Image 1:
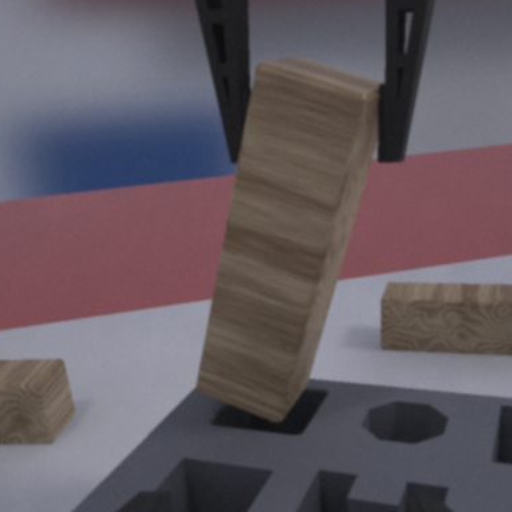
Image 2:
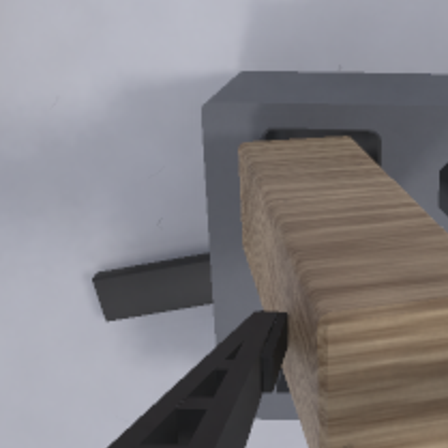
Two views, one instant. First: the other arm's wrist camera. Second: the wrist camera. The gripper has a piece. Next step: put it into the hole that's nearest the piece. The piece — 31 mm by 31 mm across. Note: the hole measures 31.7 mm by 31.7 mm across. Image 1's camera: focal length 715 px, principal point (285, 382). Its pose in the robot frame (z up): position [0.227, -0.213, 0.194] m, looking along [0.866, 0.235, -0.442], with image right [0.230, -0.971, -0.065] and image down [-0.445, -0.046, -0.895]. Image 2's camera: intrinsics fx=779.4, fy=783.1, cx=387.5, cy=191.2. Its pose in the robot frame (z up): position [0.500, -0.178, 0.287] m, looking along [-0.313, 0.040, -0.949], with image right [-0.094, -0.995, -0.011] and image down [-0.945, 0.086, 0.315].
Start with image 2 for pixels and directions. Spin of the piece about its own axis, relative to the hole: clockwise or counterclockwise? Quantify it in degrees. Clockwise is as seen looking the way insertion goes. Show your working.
Across its tip, its midline runs from (244, 197) to (347, 189)
Matched to the hole, that would run from (244, 197) to (347, 189)
So it's rolled about 0°
So: 0°

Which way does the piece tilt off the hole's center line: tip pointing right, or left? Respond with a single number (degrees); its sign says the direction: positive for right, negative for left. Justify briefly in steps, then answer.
Tip at (297, 193)
50 mm back along its center line: (339, 264)
If it were straight, that would be at (268, 267)
The difference has a component of 66.2 px right
At about 4.68 px/mm, that's 66.2 / 4.68 = 14.1 mm
Its tail end leans asin(14.1 / 50) = 16° that way, so its tip points left
So: -16

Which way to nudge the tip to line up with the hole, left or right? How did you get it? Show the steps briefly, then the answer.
Tip at (297, 193), hole at (321, 186)
Gap along the axis ≈ 6.3 mm
Pushed straight in, it lands at (299, 185)
Its miss has a component of 20.9 px left
Scale that way ≈ 3.57 px/mm
Offset = 20.9 / 3.57 = 5.9 mm
So: Right

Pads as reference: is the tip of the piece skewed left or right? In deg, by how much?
Left, 17°
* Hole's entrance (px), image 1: (271, 406)
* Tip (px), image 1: (253, 388)
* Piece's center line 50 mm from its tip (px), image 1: (285, 253)
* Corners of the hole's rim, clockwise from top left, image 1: (245, 381), (328, 390), (300, 434), (209, 423)
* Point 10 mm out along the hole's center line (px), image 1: (268, 380)
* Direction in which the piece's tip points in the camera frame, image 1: [-0.22, 0.83, 0.52]
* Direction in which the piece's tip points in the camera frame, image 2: [-0.29, -0.30, 0.91]
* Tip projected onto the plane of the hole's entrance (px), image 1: (254, 404)

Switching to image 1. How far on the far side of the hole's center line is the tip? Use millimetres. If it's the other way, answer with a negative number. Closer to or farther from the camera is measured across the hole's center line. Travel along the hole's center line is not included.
2.6
